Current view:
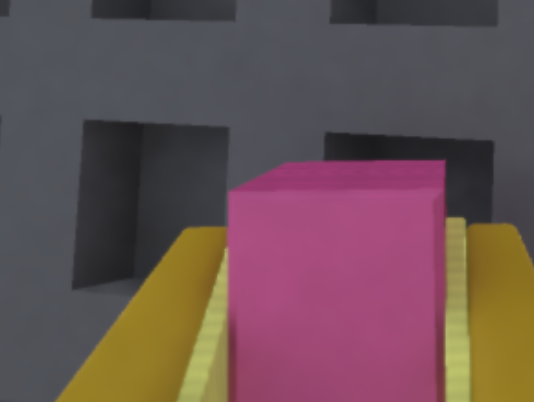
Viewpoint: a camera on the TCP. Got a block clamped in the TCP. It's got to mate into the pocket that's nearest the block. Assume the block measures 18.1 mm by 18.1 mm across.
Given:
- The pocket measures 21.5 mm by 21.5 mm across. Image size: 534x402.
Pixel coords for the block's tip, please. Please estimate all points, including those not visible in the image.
(367, 241)

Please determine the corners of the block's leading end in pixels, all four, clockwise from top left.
(296, 169), (437, 167), (440, 314), (296, 315)

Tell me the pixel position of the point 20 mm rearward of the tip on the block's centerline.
(355, 263)

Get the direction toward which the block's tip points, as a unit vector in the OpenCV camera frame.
[0.03, 0.14, 0.99]

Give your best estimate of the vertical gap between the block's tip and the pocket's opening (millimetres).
4

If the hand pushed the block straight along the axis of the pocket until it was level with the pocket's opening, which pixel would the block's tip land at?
(382, 237)

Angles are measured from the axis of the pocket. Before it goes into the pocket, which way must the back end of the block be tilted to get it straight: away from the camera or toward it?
The back end must be tilted 19° away from the camera.

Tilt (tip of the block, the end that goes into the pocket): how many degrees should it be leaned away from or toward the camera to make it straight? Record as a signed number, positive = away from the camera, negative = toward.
-19°

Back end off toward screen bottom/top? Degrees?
Toward screen bottom, 5°

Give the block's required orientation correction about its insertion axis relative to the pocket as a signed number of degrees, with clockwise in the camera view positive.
3°

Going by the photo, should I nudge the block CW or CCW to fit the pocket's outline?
Nudge it 3° CW.

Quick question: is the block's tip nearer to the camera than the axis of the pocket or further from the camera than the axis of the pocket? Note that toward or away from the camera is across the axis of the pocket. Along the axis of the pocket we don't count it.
Further
